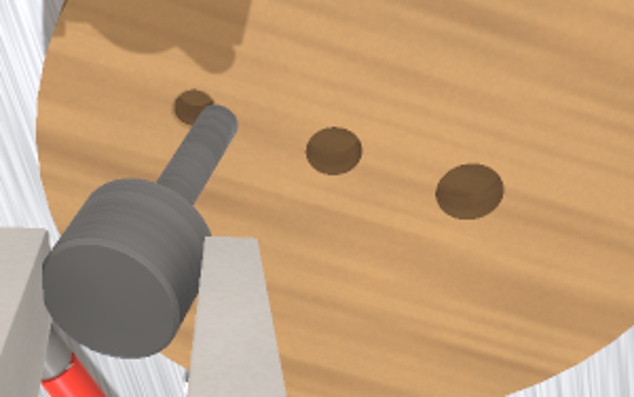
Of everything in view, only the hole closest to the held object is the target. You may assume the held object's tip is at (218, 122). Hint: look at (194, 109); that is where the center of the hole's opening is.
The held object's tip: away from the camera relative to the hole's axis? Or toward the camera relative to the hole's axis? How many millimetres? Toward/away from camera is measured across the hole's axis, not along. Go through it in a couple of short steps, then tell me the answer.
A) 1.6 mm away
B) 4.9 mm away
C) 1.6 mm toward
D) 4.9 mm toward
Leading end at (218, 122), hole at (194, 109)
Gap along the axis ≈ 11.2 mm
Pushed straight in, it lands at (223, 81)
Its miss has a component of 31.2 px toward the camera
Scale that way ≈ 6.32 px/mm
Offset = 31.2 / 6.32 = 4.9 mm
So: D

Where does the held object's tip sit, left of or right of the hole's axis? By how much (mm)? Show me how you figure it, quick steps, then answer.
Leading end at (218, 122), hole at (194, 109)
Gap along the axis ≈ 11.2 mm
Pushed straight in, it lands at (223, 81)
Its miss has a component of 25.5 px right
Scale that way ≈ 7.18 px/mm
Offset = 25.5 / 7.18 = 3.6 mm
So: right, 3.6 mm

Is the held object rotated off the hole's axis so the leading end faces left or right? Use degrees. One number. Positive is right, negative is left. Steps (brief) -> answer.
Leading end at (218, 122)
30 mm back along its center line: (137, 253)
If it were straight, that would be at (205, 256)
The difference has a component of 67.5 px left
At about 8.76 px/mm, that's 67.5 / 8.76 = 7.7 mm
Its rear end leans asin(7.7 / 30) = 15° that way, so its leading end points right
So: +15

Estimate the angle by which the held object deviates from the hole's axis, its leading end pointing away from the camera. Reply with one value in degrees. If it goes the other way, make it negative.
-3
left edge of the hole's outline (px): (173, 107)
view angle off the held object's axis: 36°
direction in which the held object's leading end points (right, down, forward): [0.32, -0.60, 0.74]
